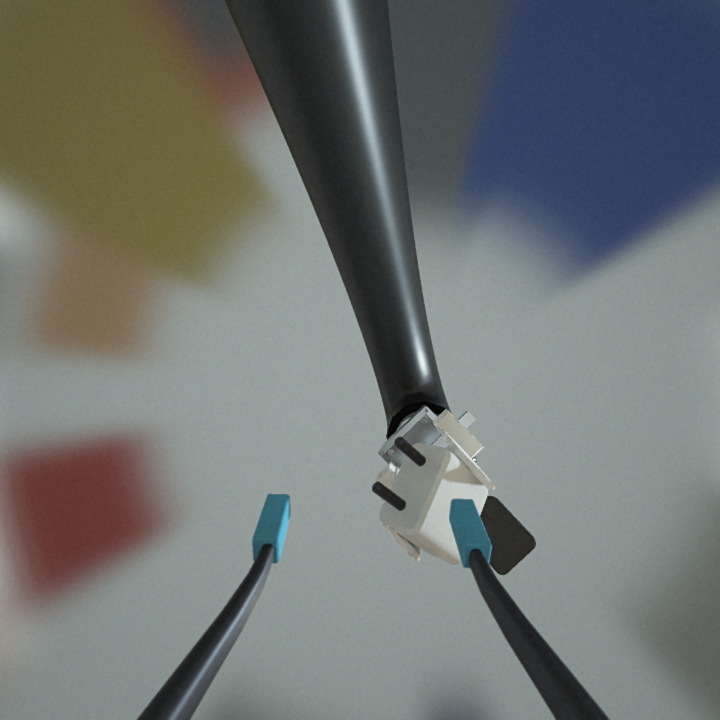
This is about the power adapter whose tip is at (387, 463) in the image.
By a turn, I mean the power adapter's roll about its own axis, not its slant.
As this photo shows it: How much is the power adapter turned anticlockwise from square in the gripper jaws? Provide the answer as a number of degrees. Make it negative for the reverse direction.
29
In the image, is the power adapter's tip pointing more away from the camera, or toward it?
Toward
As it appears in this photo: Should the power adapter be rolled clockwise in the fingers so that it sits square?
Yes
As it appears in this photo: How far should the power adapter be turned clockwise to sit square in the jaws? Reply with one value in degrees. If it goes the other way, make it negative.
29
